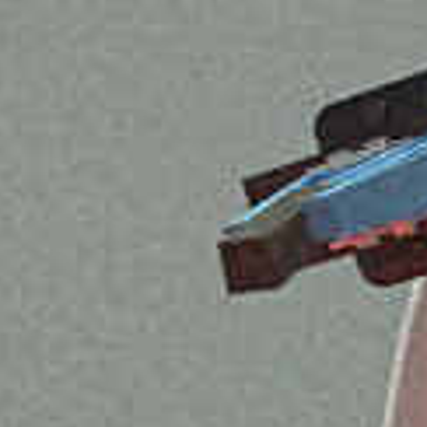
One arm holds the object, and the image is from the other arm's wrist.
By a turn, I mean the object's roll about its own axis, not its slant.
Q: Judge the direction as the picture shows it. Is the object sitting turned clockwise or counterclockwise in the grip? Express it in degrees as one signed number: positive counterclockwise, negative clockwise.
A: -10
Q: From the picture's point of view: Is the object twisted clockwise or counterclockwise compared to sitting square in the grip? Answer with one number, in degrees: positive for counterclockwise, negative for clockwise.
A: -10
